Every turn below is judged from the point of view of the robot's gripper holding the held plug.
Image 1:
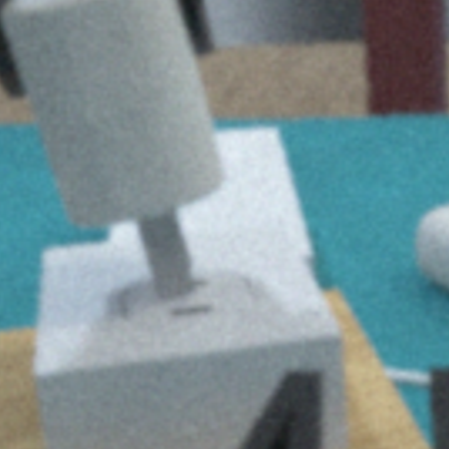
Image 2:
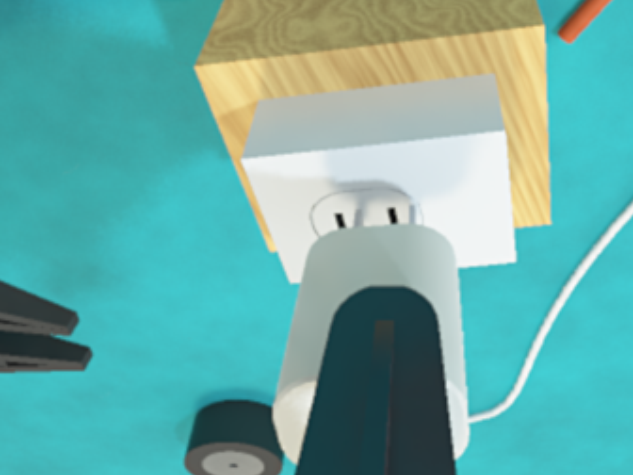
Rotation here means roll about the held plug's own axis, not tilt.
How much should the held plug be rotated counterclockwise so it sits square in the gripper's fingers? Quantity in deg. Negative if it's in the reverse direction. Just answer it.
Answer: -5
